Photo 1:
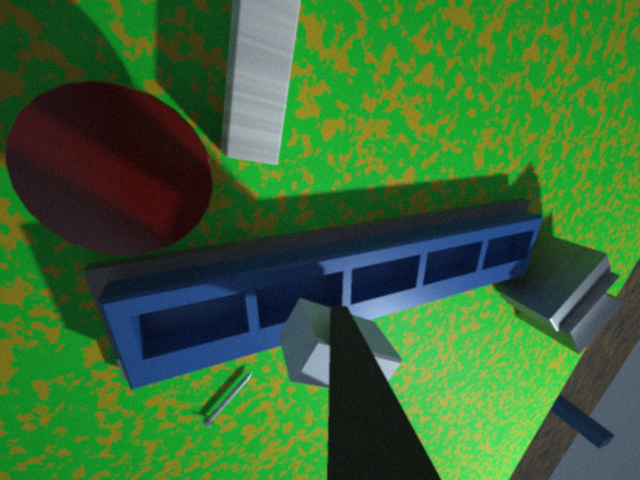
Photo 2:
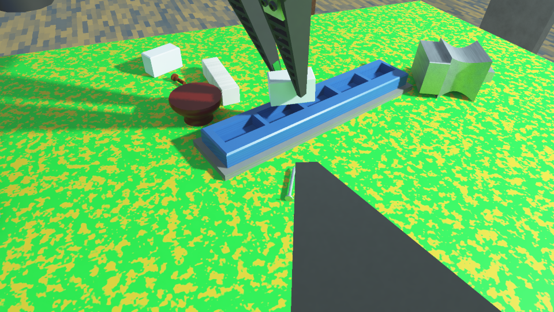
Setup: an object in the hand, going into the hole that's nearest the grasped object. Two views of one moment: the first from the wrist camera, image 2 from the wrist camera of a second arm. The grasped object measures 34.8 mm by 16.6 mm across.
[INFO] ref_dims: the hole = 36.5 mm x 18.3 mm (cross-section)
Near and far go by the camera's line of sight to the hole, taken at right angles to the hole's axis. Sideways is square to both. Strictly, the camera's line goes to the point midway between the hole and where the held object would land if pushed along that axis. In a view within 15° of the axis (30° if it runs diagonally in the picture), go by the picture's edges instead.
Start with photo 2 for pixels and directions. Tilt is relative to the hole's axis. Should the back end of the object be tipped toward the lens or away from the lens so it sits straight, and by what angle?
Away from the lens, 4°
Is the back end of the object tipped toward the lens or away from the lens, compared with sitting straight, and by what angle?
Toward the lens, 4°
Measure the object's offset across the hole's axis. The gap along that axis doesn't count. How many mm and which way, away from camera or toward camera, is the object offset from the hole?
1 mm toward the camera.
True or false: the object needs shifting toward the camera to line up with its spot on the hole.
False
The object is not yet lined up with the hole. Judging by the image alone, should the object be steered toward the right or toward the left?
Toward the left
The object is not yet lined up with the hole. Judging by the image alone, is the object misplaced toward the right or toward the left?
Toward the right
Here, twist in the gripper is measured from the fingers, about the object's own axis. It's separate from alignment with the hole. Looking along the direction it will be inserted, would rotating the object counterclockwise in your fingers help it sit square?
Yes
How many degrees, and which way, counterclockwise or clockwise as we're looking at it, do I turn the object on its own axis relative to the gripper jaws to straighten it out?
30 degrees counterclockwise
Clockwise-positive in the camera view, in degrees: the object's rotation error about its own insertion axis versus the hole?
30°
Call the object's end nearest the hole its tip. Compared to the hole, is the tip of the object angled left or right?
Right.
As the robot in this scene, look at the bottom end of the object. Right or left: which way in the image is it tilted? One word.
right
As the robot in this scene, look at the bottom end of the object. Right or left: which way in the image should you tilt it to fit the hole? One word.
left
